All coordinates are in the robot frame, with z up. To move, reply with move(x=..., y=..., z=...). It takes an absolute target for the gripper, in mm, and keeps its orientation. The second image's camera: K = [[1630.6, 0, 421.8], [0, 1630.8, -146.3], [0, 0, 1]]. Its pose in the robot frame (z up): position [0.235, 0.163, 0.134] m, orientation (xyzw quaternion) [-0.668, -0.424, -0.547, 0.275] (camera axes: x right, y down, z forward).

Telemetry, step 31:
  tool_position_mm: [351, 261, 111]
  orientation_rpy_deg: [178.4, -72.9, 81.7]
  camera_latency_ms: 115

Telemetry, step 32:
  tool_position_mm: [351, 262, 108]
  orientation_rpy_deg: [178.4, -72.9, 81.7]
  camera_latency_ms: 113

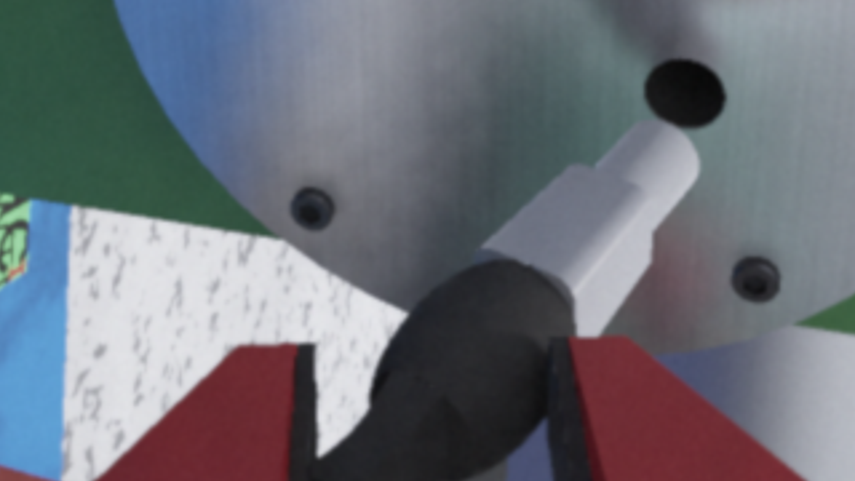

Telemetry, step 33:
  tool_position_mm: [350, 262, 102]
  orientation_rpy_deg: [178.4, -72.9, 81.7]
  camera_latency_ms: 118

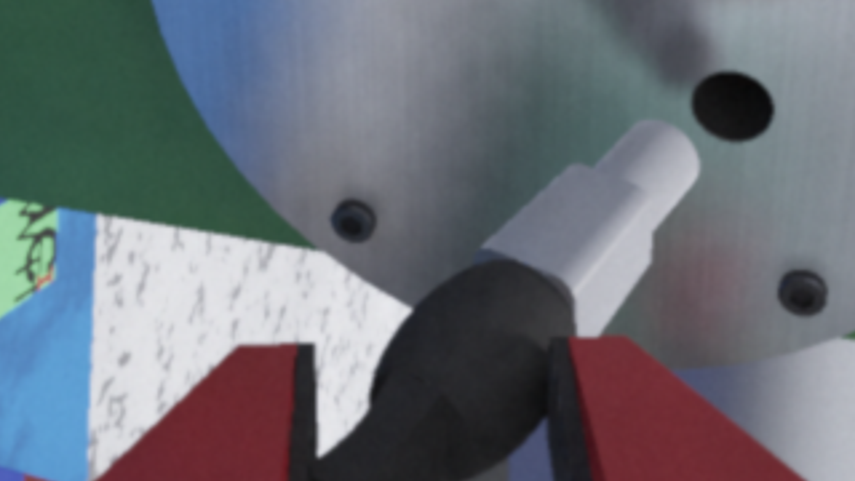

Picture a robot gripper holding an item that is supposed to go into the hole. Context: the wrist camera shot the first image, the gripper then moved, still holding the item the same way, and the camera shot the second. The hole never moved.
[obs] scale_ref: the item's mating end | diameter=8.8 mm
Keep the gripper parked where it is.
move(x=350, y=262, z=102)
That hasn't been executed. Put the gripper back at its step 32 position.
move(x=351, y=262, z=108)
